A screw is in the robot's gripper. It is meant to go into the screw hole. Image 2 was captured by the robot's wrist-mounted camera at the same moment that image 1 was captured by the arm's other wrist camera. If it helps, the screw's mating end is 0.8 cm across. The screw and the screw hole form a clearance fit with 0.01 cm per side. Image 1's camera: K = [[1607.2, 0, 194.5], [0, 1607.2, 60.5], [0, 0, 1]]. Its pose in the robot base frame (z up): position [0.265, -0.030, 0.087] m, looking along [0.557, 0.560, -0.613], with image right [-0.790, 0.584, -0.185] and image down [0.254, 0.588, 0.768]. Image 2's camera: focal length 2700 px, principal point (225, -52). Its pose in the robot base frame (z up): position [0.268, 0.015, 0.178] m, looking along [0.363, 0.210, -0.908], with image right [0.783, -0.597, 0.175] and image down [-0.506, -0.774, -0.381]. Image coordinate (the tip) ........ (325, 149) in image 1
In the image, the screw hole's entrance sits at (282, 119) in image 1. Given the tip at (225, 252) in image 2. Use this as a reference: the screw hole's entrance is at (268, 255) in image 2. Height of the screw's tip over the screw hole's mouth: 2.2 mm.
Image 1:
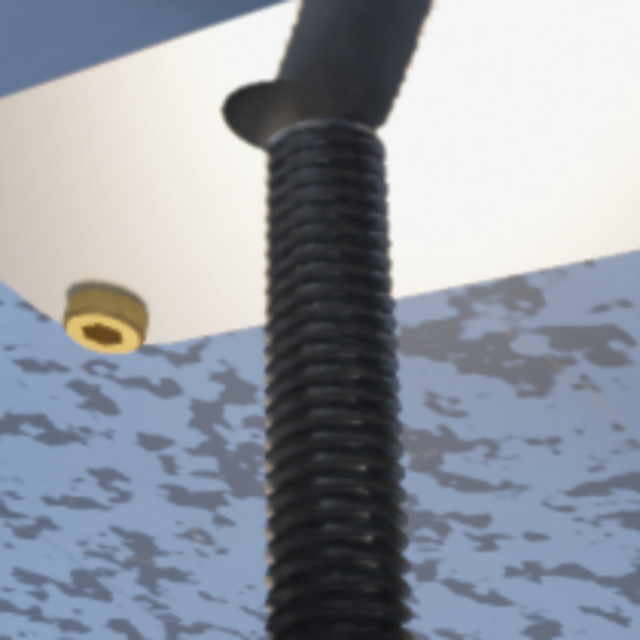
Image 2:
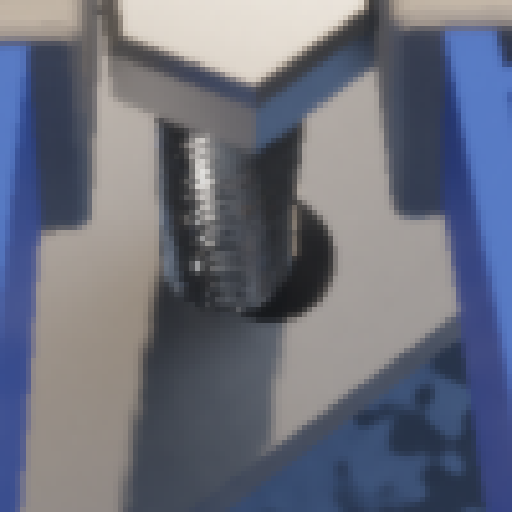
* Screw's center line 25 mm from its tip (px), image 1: (336, 545)
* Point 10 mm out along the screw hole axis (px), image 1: (257, 250)
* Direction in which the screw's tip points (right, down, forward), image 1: [0.02, -0.82, 0.57]
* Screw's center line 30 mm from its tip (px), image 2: (232, 40)
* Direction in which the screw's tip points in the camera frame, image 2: [-0.01, 0.44, 0.90]
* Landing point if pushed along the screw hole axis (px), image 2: (219, 262)
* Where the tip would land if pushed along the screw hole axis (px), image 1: (330, 121)
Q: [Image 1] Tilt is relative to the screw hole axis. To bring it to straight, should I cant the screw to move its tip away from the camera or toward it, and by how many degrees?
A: Tip away from the camera, 3°
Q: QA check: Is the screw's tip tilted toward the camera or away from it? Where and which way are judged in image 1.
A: The tip is tilted 3° toward the camera.
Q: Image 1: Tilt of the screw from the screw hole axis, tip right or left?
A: Left
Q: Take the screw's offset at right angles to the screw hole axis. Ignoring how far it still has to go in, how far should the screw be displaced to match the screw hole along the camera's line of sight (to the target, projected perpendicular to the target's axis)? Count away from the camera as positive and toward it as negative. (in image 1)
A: +0.7 mm
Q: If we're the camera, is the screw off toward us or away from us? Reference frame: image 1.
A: toward us
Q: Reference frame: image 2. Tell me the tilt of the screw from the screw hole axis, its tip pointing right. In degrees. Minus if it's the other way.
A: 9
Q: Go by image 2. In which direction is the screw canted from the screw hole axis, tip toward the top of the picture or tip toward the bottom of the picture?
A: Down
